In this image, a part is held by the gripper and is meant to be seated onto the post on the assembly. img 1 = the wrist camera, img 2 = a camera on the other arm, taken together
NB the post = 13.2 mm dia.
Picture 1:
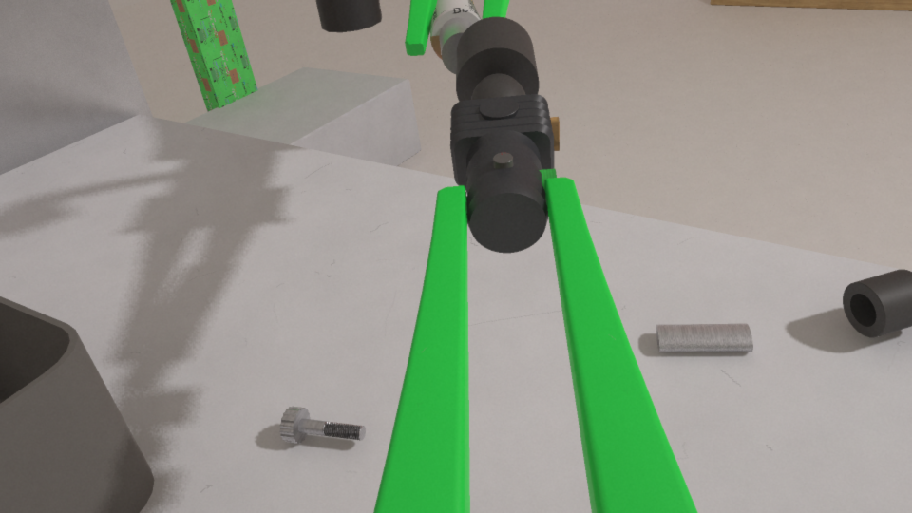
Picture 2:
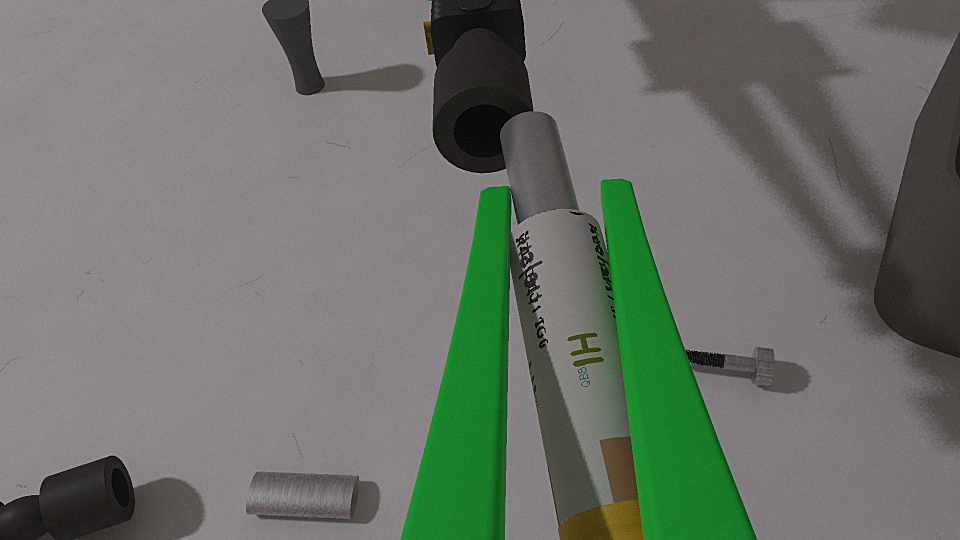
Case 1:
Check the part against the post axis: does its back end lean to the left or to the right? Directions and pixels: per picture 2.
Right
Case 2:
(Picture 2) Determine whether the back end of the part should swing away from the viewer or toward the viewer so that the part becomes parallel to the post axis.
Toward
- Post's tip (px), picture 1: (462, 54)
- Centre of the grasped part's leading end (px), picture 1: (494, 53)
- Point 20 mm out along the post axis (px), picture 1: (466, 68)
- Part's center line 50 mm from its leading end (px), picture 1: (501, 139)
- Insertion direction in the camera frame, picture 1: [-0.05, -0.46, 0.89]
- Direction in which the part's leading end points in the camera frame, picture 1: [0.01, -0.65, 0.76]
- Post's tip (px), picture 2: (528, 132)
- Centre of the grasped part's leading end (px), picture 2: (484, 131)
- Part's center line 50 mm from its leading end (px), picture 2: (478, 32)
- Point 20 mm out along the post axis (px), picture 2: (514, 73)
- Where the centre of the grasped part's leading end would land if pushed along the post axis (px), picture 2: (486, 141)
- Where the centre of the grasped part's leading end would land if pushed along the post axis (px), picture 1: (494, 51)
